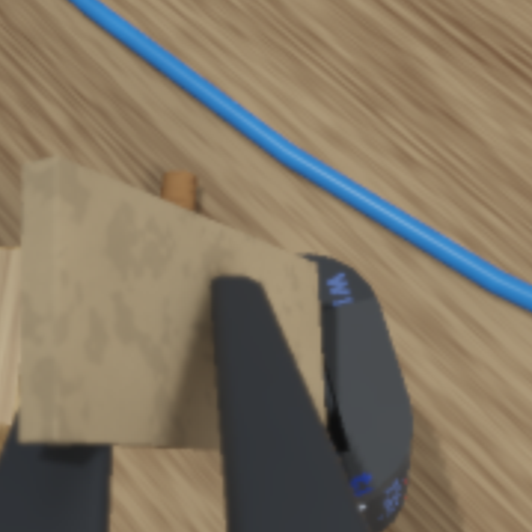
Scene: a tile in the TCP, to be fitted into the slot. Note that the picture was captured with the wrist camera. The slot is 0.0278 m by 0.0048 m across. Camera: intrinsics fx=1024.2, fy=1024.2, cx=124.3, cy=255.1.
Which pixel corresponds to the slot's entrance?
(310, 366)
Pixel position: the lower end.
(308, 357)
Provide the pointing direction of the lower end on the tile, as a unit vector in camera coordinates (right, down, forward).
[0.55, 0.17, 0.81]
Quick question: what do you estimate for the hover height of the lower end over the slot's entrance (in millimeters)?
8.1 mm
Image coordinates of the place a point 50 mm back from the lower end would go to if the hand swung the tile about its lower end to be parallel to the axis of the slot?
(273, 217)
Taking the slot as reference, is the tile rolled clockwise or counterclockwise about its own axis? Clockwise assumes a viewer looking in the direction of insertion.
clockwise
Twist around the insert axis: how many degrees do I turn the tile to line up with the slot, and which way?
14°, counterclockwise
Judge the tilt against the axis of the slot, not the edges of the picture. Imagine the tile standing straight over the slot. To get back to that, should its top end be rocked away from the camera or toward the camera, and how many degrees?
Away from the camera, 6 degrees.
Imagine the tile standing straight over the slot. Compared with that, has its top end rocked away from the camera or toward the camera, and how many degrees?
Toward the camera, 6 degrees.
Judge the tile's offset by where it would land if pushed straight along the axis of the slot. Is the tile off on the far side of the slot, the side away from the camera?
No
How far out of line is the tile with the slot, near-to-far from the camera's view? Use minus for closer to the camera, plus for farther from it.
-1.0 mm
